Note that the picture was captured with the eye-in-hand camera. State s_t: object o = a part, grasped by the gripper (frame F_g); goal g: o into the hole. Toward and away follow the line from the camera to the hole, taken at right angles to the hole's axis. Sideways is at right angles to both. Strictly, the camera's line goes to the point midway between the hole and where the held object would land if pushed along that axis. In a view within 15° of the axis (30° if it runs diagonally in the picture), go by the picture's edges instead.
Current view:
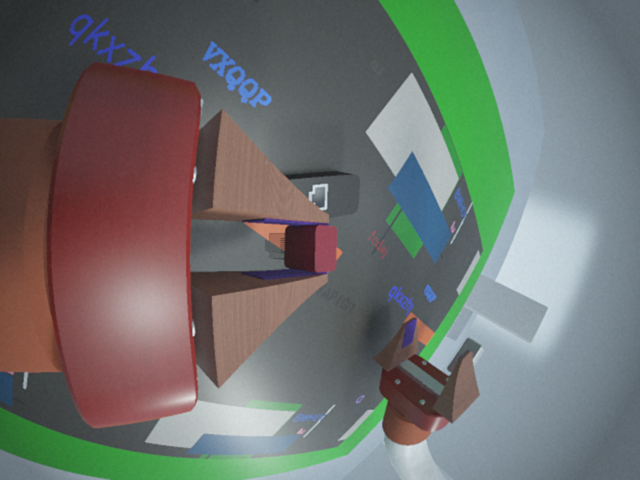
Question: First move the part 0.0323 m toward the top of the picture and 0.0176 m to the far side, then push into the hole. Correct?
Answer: Not yet. Swing the part's rear end 20 deg toward the bottom of the picture and 2 deg to the near side, pivoting on its leading end. Turn it 14 deg counterclockwise, as seen from its rear end. Then make that move, and push it straight in.

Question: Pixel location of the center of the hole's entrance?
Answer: [320, 197]

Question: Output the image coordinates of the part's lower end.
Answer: [274, 245]

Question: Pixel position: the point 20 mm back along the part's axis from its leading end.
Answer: [302, 247]

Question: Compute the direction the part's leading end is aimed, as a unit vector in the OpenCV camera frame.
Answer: [-0.68, -0.01, 0.73]

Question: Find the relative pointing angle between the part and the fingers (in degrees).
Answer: 90

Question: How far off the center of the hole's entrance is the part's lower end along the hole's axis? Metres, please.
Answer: 0.0100 m

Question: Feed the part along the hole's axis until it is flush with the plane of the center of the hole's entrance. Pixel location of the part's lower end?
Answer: [266, 238]

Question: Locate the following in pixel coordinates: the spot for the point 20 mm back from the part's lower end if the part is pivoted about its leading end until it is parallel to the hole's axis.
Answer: [294, 262]
